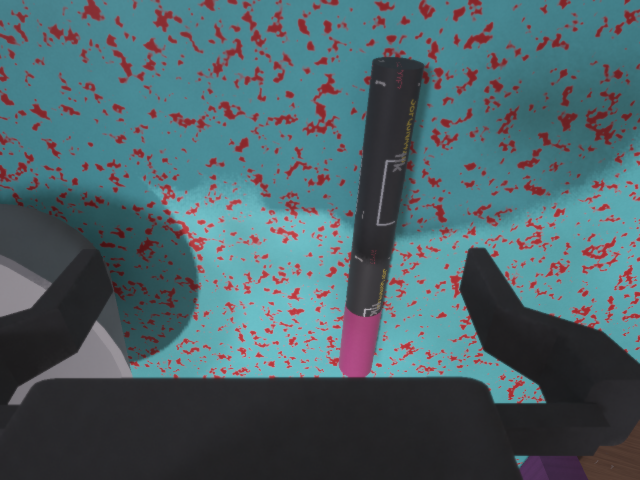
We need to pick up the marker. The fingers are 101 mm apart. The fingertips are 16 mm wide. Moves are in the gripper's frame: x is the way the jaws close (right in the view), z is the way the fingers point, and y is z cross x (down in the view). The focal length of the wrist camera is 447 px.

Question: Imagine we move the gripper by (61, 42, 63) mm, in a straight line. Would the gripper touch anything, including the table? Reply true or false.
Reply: true
